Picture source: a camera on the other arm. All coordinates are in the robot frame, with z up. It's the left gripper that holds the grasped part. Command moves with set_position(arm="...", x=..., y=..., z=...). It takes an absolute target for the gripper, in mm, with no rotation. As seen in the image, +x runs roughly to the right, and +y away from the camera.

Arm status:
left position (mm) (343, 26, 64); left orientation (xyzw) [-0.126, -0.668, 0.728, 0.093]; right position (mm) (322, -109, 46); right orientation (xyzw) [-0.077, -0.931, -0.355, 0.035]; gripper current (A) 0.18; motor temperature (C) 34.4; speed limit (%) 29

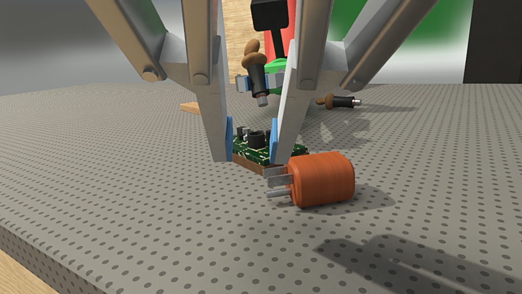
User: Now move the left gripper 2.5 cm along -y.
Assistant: set_position(arm="left", x=343, y=1, z=64)
